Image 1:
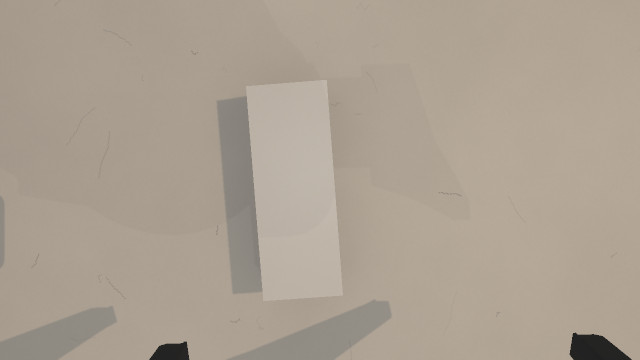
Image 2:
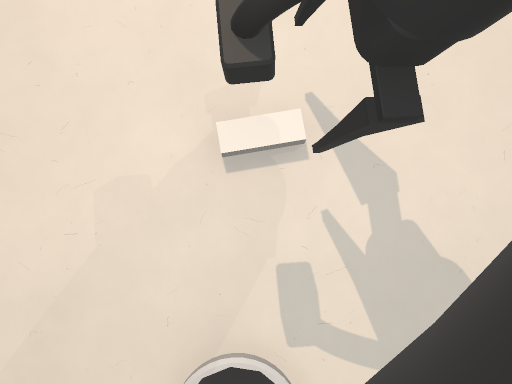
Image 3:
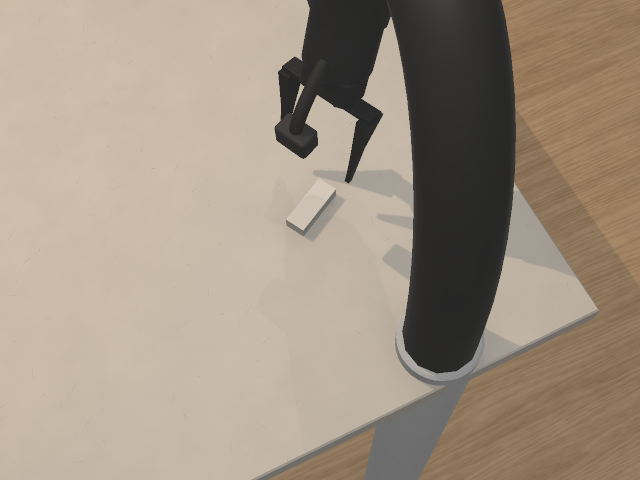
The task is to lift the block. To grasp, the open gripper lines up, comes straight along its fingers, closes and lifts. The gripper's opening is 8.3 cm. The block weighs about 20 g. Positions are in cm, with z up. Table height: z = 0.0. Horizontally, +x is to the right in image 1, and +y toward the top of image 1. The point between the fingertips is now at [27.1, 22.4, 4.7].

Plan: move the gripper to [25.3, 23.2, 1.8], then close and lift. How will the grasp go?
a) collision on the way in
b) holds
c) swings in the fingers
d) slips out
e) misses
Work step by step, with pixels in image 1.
Open fingertips: [157, 279] and [449, 272]
Their height above the table: 1.8 cm
Way in: clear.
Between the pads: nothing. They close 0.2 cm short of it.
Answer: e

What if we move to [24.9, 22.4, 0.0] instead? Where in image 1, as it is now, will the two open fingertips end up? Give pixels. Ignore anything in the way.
[166, 290] and [421, 284]
